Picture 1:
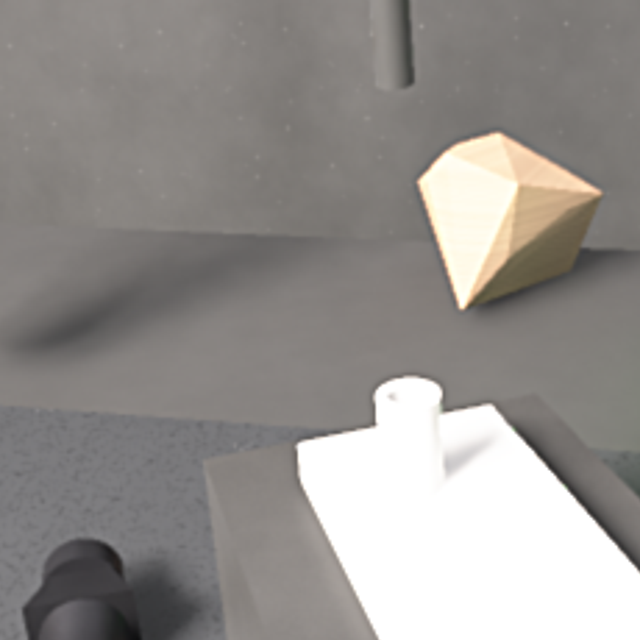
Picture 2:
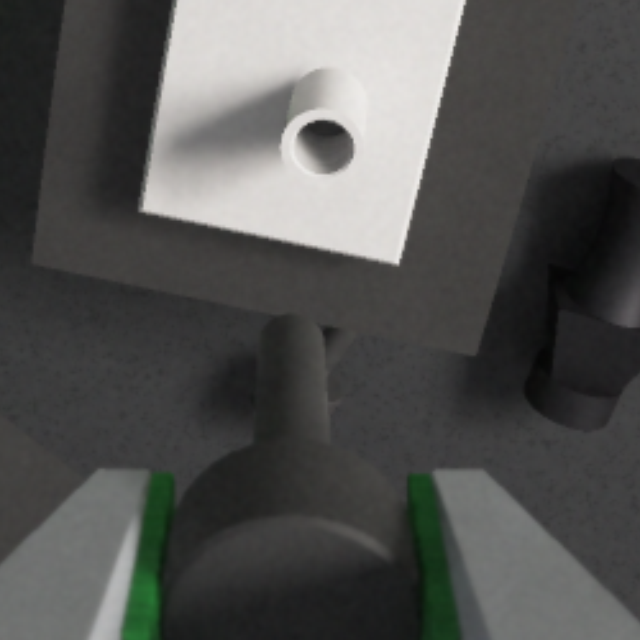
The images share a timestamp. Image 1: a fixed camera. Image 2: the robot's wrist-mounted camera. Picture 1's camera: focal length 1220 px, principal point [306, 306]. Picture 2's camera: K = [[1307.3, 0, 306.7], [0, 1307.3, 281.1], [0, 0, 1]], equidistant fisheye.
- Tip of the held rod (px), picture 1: [395, 83]
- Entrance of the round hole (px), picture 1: [408, 394]
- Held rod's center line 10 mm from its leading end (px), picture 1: [391, 29]
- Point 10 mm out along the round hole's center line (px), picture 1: [406, 349]
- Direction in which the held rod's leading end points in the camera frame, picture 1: [0.10, 0.86, 0.50]
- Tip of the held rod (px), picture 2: [291, 344]
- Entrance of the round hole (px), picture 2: [322, 148]
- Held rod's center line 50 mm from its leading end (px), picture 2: [290, 613]
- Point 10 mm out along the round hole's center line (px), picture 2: [318, 172]
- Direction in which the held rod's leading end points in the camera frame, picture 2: [-0.01, -0.35, 0.94]
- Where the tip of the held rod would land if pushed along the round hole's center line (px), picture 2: [322, 138]
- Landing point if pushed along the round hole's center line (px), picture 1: [412, 397]
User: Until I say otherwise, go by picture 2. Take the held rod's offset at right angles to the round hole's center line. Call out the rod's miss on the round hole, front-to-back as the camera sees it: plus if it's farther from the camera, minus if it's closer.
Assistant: -1.6 mm
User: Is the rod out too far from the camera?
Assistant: No
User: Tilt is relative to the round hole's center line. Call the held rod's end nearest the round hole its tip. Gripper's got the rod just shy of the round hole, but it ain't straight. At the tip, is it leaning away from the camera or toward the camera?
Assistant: Away
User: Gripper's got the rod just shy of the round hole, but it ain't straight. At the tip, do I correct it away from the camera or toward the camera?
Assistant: Toward
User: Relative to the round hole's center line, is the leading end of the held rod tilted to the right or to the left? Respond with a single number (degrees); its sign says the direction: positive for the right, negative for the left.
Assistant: -3
